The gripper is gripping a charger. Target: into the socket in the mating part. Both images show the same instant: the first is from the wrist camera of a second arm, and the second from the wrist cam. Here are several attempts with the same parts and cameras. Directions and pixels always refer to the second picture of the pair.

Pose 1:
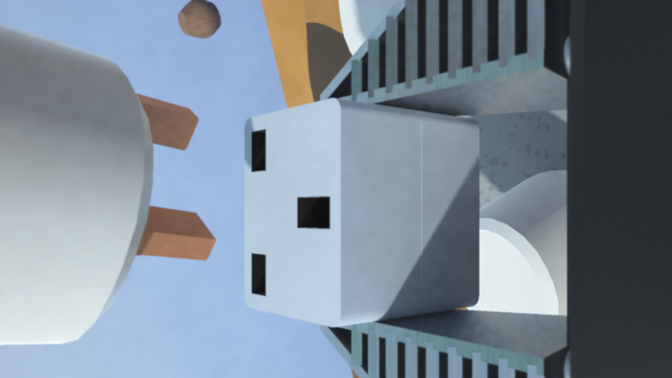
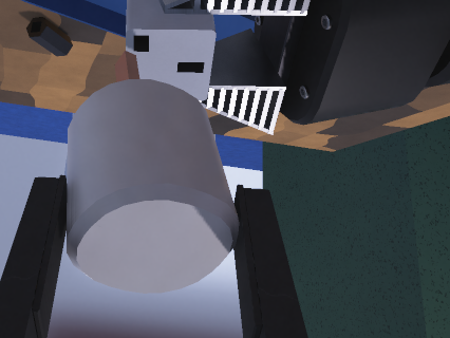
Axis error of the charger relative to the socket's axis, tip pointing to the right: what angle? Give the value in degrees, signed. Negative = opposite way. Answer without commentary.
-6
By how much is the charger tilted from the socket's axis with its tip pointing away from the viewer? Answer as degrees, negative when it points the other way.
7
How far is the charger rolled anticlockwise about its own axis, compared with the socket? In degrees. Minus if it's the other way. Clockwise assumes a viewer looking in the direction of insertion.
-31
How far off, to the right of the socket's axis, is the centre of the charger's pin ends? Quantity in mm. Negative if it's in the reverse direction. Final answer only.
-12.0

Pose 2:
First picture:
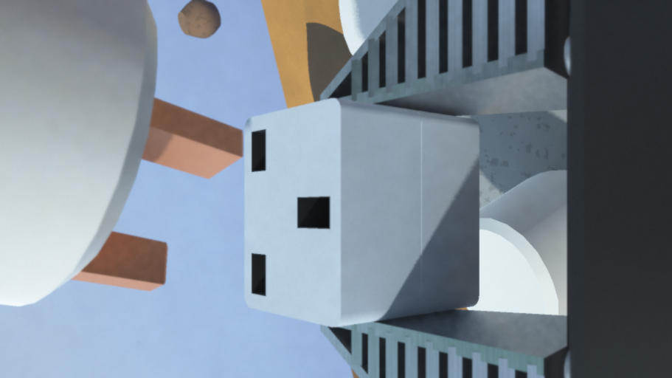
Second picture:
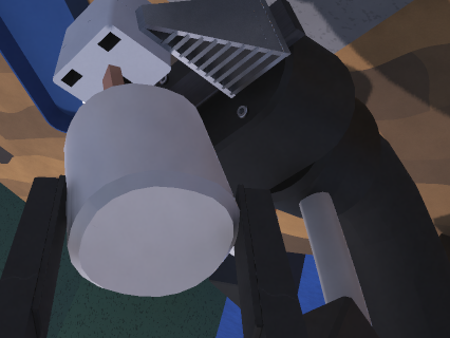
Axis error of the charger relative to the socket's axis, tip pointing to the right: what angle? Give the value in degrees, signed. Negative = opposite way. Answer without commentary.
-10
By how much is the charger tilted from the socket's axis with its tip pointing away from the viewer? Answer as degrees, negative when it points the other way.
9
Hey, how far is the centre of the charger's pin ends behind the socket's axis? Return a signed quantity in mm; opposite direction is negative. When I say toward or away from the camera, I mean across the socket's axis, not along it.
-1.6
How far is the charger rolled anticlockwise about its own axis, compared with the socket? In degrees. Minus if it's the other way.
19
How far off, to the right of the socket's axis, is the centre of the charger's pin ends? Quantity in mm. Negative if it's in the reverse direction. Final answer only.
6.9

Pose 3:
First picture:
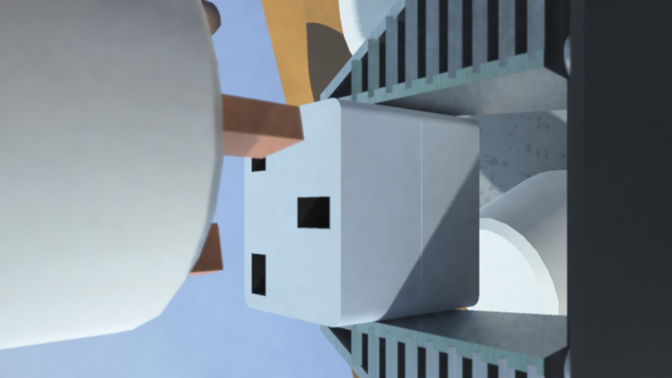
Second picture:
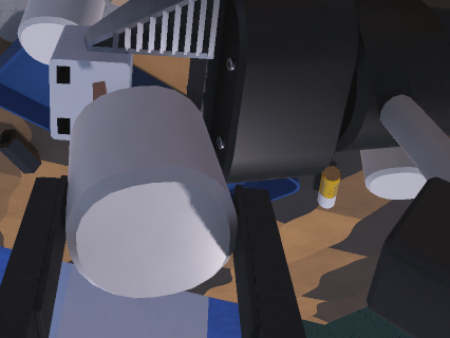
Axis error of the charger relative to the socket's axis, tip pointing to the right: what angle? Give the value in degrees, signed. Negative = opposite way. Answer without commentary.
-7
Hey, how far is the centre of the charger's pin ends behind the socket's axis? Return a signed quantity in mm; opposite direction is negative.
-9.7
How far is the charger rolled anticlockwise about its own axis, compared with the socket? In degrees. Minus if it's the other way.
12
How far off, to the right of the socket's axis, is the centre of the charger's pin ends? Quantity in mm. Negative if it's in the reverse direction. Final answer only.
16.4
